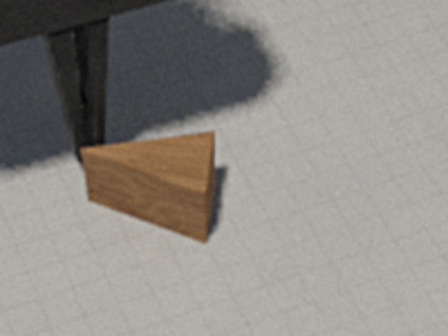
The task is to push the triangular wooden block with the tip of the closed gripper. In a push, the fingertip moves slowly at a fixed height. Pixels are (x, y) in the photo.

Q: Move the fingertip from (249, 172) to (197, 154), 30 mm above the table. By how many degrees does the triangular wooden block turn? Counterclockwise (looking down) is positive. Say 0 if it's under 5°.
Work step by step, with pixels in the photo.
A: In the photo, it goes mostly left.
The center of mass is at (168, 183). Projected to the push's height, it's at (167, 167).
The push's line passes above the center of mass.
Pushing left, above the center of mass, turns it counterclockwise.
Answer: 28
